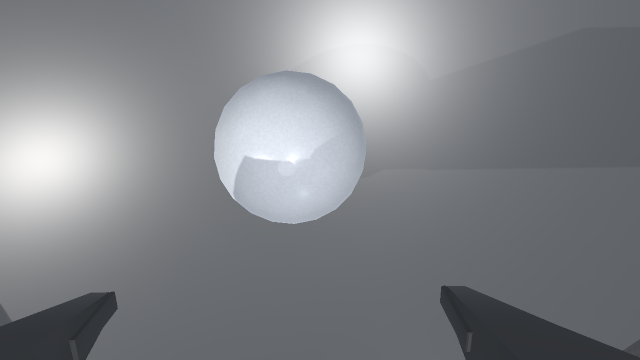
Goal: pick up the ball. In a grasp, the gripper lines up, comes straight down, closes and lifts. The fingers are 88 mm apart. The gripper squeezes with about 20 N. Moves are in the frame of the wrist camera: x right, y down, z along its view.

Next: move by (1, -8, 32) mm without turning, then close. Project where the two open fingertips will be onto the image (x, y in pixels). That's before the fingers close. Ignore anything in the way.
(164, 250) and (415, 246)

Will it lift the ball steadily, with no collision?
No.
